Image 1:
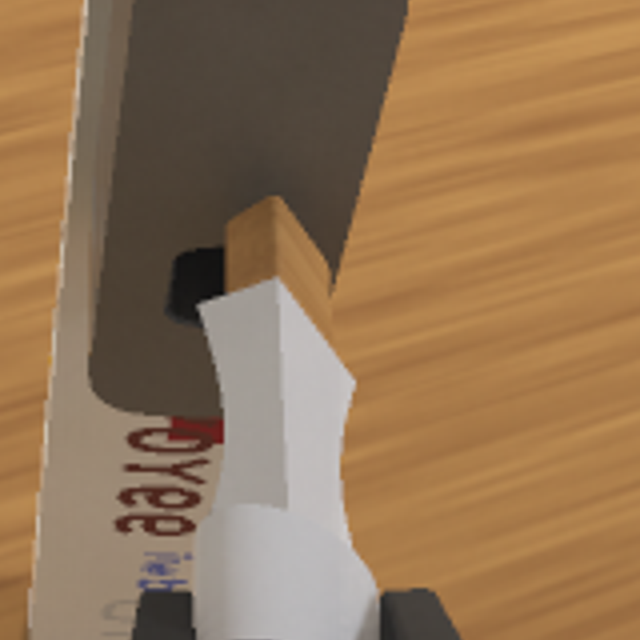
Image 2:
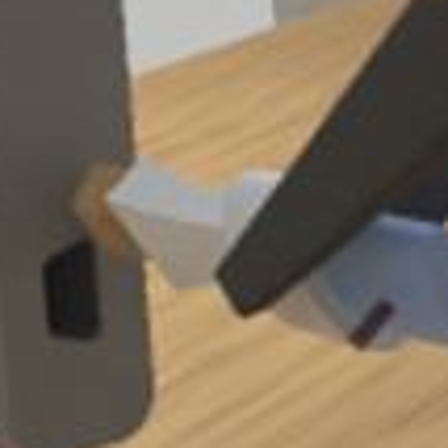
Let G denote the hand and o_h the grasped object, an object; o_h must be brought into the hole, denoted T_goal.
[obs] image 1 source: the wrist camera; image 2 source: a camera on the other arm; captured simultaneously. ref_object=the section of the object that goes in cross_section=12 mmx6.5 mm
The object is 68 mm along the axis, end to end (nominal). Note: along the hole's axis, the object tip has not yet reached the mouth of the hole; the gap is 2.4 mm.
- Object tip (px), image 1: (274, 239)
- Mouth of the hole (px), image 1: (212, 289)
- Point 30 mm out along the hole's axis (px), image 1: (220, 545)
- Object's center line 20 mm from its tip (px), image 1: (281, 408)
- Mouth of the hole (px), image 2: (71, 294)
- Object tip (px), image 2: (103, 211)
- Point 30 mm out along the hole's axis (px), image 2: (212, 336)
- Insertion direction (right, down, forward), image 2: [-0.50, -0.11, 0.86]
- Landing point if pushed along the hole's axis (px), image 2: (93, 209)
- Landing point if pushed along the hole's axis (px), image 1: (272, 221)
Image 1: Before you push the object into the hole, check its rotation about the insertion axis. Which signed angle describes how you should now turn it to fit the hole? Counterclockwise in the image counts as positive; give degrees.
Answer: -34°
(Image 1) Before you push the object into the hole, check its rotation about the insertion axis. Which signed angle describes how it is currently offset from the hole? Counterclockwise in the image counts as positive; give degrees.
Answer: +34°
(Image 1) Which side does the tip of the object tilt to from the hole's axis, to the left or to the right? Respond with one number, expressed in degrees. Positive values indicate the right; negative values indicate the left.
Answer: 1
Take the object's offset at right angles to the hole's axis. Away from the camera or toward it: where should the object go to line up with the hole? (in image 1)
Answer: Away from it
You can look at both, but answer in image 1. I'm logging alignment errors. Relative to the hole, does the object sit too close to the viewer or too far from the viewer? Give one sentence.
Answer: It sits too close to the viewer.
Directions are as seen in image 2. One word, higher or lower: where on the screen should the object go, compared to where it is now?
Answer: lower
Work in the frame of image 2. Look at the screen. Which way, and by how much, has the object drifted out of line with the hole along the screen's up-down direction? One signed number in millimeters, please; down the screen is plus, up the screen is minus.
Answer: -11.6 mm
